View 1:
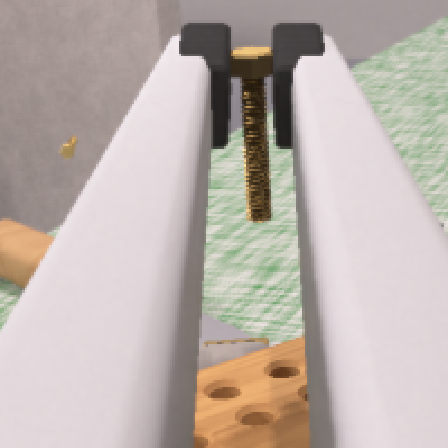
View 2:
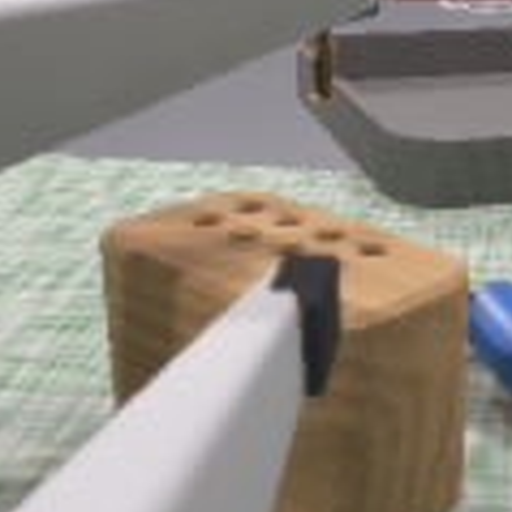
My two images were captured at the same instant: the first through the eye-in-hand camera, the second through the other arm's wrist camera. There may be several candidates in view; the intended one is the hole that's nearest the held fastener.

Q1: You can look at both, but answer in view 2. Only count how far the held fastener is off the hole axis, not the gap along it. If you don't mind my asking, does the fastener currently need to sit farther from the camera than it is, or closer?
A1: closer
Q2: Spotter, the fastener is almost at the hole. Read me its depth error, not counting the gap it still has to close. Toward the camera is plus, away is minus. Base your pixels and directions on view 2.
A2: -1.7 mm
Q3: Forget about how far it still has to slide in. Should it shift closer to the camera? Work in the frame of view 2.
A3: Yes
